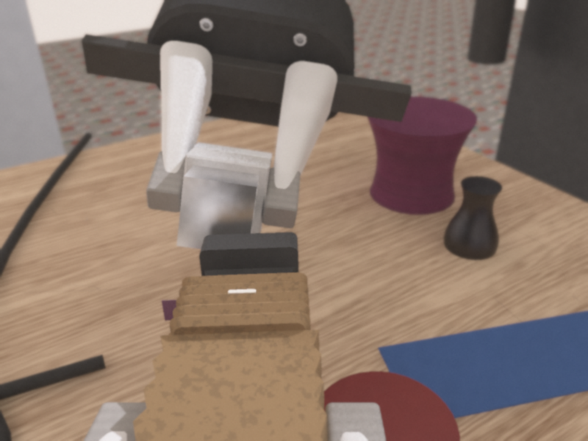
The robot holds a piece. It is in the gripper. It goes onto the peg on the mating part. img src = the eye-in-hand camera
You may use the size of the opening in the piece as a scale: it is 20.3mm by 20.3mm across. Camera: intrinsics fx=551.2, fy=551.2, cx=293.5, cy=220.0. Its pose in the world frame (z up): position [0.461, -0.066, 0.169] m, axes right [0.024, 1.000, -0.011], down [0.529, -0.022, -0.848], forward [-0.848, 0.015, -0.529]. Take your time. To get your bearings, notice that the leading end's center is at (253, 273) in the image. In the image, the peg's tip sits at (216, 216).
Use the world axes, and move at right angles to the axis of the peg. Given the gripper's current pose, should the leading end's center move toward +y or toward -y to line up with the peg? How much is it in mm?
-y, 9.6 mm
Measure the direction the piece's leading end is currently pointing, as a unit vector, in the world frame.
[-1.00, 0.01, -0.10]
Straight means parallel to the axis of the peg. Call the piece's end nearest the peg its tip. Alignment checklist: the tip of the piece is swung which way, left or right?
left
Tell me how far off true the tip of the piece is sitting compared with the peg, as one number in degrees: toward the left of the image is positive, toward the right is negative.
3°
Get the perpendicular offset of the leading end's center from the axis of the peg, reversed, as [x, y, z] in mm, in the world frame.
[-4.3, -9.6, 14.6]
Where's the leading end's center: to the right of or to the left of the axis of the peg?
right
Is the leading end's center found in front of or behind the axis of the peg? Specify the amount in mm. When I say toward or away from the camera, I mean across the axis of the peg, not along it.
behind, 11.8 mm
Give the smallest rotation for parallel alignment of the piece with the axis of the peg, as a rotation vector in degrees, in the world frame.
[0, -11, 0]
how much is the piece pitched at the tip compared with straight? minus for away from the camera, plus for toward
+11°
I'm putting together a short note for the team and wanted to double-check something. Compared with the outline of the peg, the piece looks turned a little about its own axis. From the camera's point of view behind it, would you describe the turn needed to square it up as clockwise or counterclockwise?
Clockwise
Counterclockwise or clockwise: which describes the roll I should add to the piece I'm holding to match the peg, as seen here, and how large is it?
Clockwise, 11°.
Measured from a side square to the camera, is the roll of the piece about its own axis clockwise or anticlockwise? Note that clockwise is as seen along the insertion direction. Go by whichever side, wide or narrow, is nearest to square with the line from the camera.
anticlockwise
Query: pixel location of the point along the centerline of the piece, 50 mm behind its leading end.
(240, 412)
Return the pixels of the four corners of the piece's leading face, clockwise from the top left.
(202, 234), (297, 231), (300, 309), (212, 312)
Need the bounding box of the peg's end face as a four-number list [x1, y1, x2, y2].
[176, 176, 257, 255]
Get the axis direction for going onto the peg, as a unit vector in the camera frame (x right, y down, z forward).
[-0.02, -0.27, 0.96]
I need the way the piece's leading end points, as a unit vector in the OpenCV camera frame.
[-0.02, -0.45, 0.90]
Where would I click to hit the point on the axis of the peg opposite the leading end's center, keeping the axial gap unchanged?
(214, 220)
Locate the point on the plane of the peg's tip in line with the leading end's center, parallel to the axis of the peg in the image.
(253, 268)
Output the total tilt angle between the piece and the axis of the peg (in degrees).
11°
